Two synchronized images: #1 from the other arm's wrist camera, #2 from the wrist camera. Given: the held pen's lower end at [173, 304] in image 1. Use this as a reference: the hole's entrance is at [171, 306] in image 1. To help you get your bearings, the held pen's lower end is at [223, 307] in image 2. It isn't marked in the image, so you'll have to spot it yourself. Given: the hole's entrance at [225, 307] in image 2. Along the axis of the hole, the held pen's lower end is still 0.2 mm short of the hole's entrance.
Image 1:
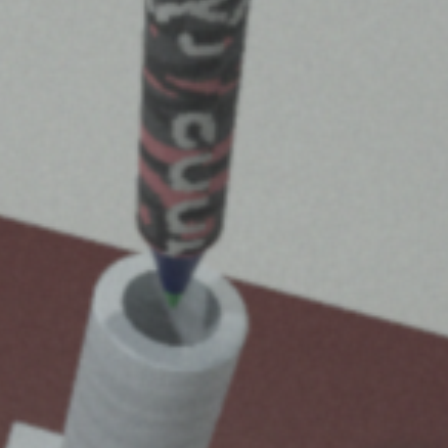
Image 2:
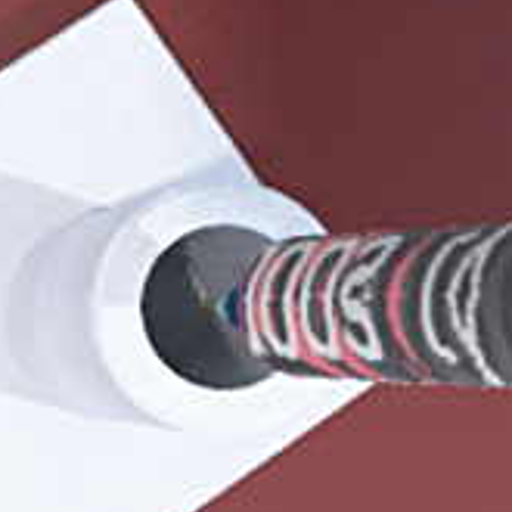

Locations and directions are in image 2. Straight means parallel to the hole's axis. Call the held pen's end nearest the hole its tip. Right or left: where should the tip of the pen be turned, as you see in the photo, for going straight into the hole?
right

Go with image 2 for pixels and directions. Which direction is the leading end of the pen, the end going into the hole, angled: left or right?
left

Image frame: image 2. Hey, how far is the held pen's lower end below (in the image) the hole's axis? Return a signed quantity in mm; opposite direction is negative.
0.0
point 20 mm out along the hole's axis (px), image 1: [213, 157]
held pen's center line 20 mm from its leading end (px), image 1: [183, 172]
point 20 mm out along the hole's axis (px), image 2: [289, 302]
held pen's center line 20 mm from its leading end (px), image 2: [354, 306]
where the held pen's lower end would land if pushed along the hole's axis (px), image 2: [223, 307]
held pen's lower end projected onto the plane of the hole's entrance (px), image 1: [172, 306]

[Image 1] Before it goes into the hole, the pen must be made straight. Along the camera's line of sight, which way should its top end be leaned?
Away from the camera

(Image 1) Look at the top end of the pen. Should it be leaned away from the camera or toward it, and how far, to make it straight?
Away from the camera, 8.6 degrees
